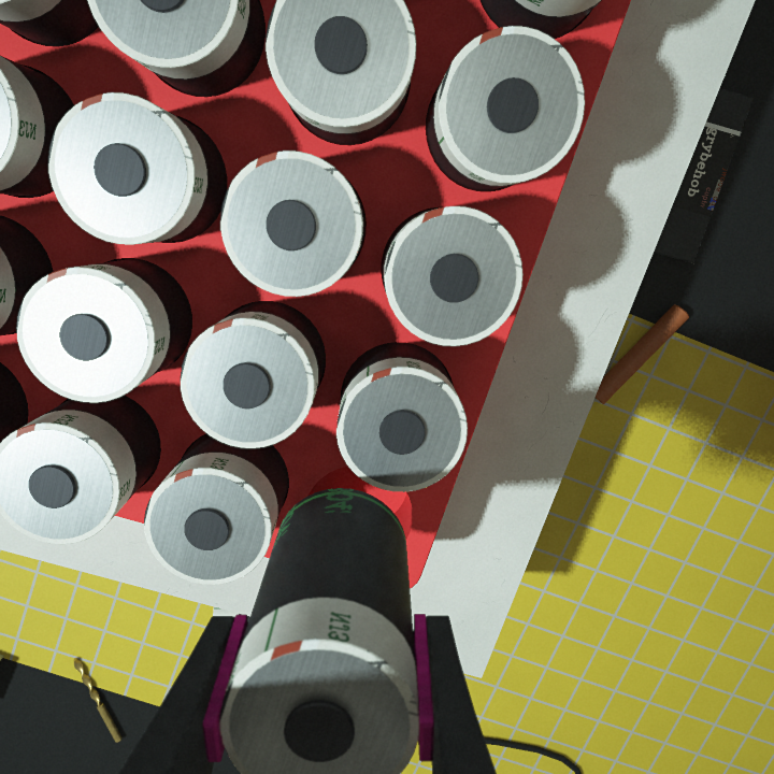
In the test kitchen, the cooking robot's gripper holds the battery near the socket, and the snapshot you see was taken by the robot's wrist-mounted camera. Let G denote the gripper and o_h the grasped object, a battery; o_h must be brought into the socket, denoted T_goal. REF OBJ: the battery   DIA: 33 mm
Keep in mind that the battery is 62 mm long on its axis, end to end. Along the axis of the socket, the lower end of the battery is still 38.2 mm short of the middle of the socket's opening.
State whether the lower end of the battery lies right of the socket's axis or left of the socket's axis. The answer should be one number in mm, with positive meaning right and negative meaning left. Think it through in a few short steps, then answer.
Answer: Tip at (341, 548), socket at (358, 516)
Gap along the axis ≈ 38.2 mm
Pushed straight in, it lands at (347, 489)
Its miss has a component of 12.9 px left
Scale that way ≈ 3.22 px/mm
Offset = 12.9 / 3.22 = 4.0 mm
Answer: -4.0
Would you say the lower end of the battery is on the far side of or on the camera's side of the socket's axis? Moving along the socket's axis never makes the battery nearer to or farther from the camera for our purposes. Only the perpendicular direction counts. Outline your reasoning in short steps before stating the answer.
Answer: Tip at (341, 548), socket at (358, 516)
Gap along the axis ≈ 38.2 mm
Pushed straight in, it lands at (347, 489)
Its miss has a component of 26.6 px towards the camera
Scale that way ≈ 2.99 px/mm
Offset = 26.6 / 2.99 = 8.9 mm
Answer: Camera's side
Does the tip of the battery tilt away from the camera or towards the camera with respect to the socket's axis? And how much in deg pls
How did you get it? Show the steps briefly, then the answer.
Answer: If it were straight, the battery would be seen about 28° from end-on
It's seen about 28° from end-on
Its rear end leans 28 - 28 = 0°
Answer: 0 deg
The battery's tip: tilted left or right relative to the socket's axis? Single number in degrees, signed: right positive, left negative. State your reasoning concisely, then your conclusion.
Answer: Tip at (341, 548)
50 mm back along its center line: (325, 682)
If it were straight, that would be at (328, 679)
The difference has a component of 2.9 px left
At about 5.56 px/mm, that's 2.9 / 5.56 = 0.5 mm
Its rear end leans asin(0.5 / 50) = 1° that way, so its tip points right
Answer: 1
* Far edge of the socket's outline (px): (354, 566)
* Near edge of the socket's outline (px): (362, 465)
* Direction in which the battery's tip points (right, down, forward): [-0.01, -0.25, 0.97]
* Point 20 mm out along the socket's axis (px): (356, 547)
